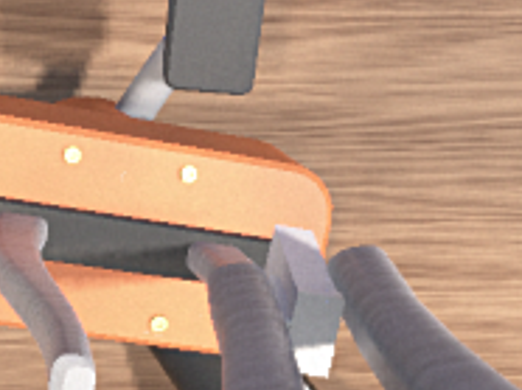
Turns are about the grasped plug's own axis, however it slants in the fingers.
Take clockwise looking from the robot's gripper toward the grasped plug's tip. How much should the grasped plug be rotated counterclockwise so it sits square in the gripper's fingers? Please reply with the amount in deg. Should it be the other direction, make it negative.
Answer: 18

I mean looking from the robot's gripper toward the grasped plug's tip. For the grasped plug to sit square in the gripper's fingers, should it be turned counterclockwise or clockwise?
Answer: counterclockwise

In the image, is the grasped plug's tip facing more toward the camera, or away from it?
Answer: away

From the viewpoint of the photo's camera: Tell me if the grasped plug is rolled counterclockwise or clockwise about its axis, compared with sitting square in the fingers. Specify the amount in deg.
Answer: clockwise, 18°

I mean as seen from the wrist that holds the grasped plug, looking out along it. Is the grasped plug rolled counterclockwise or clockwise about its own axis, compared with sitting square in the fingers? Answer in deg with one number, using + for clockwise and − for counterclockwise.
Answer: 18
